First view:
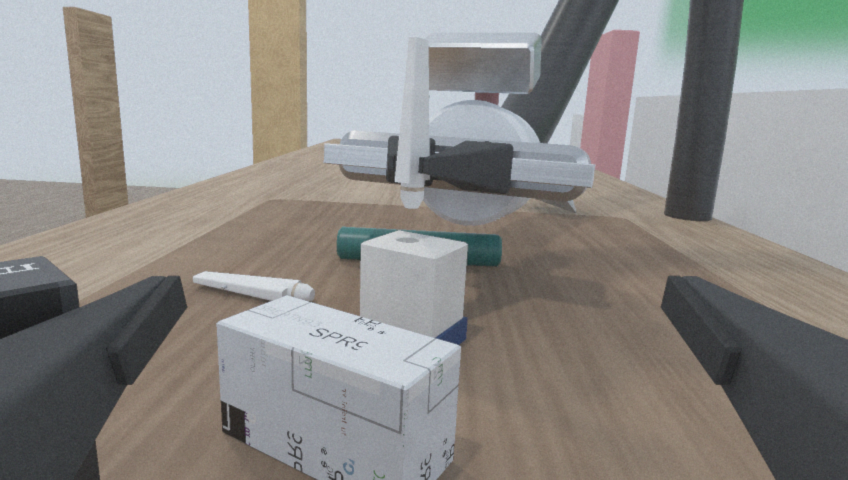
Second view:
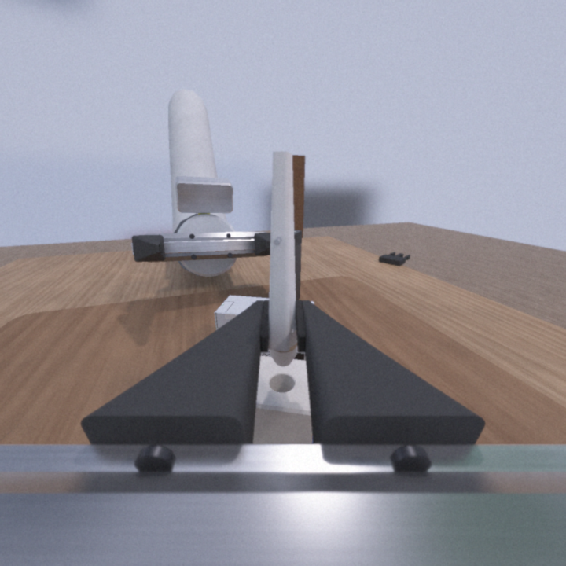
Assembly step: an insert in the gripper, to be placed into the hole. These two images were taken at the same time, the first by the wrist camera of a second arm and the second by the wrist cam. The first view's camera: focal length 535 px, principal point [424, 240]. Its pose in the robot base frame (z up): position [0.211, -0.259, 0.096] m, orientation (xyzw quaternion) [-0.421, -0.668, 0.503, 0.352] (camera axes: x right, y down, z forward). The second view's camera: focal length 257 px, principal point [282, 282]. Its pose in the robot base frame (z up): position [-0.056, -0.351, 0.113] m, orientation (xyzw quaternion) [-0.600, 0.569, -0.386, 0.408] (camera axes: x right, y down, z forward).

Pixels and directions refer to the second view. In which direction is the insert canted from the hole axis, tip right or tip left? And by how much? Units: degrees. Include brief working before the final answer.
Tip at [283, 361]
50 mm back along its center line: [283, 212]
If it were straight, that would be at [283, 212]
The difference has a component of 0.2 px left
At about 3.66 px/mm, that's 0.2 / 3.66 = 0.1 mm
Its back end leans asin(0.1 / 50) = 0° that way
=> 0 degrees
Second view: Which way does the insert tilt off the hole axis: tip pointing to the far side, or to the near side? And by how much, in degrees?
0 degrees
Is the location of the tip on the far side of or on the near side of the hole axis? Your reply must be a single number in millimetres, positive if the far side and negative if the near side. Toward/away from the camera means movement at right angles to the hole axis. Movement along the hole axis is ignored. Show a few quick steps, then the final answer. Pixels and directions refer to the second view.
The second view: tip at [283, 361], hole at [281, 382]
The first view: tip at [411, 207], hole at [408, 239]
Let g be the gap along the axis, d the offset away from the second view's camera, and s the offset to the right in the second view
s ≈ 0.5 mm
In the second view it looks 6.8 mm out along the axis: 0.73 g + 0.68 d = 6.8
In the first view it looks 13.1 mm out along the axis: 0.97 g - 0.23 d + 0.09 s = 13.1
Solving: g = 12.6 mm, d = -3.5 mm
=> -3.5
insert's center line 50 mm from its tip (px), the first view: [417, 78]
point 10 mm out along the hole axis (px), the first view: [409, 215]
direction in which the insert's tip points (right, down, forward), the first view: [-0.05, 0.97, 0.24]
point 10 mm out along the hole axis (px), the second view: [281, 360]
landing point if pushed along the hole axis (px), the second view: [283, 389]
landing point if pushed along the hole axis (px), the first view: [410, 237]
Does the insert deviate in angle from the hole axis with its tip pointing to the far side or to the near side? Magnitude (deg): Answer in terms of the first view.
0 degrees
